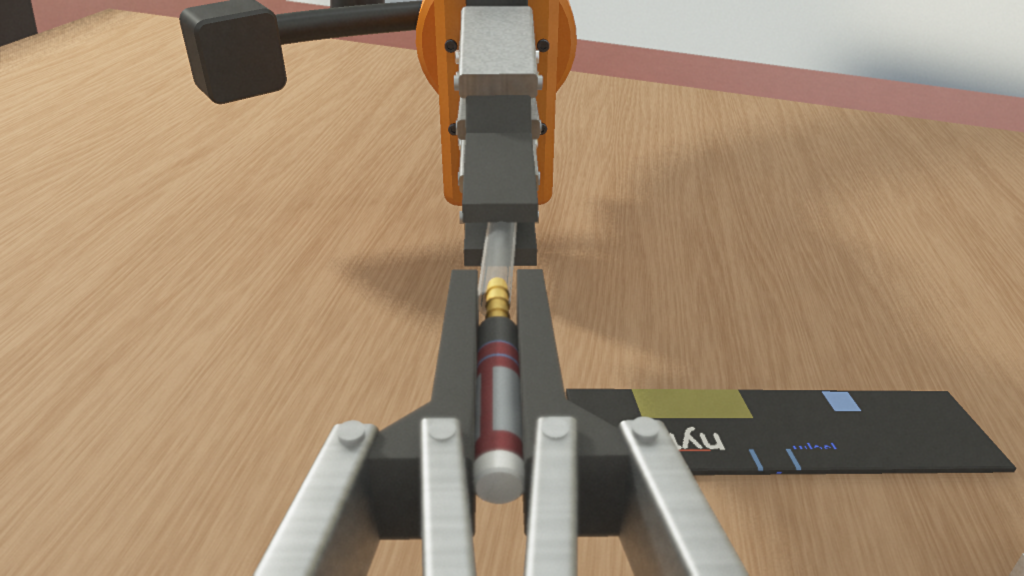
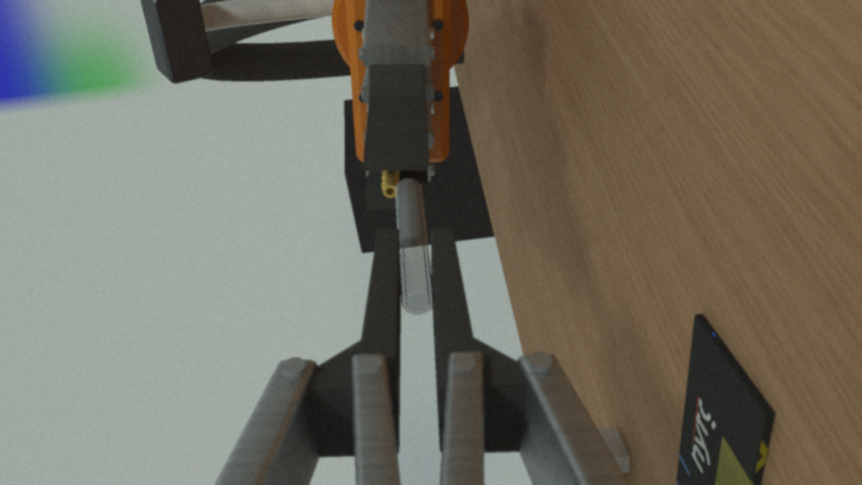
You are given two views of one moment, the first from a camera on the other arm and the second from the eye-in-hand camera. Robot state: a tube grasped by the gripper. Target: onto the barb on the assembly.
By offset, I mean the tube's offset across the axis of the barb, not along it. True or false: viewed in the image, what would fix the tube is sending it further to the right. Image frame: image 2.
False
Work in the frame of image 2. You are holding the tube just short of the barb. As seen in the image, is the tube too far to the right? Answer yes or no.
Yes
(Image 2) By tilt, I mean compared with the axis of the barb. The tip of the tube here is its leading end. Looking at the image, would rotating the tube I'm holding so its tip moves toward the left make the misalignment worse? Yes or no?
Yes
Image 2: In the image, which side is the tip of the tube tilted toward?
Left
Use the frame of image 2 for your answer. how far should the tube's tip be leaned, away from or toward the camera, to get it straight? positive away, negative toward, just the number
+3°
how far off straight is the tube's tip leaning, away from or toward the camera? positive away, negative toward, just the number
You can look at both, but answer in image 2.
-3°
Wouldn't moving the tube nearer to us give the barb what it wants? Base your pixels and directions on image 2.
No
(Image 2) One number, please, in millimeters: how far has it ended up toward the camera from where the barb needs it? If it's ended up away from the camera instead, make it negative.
+1.3 mm
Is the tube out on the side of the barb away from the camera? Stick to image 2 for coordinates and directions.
No
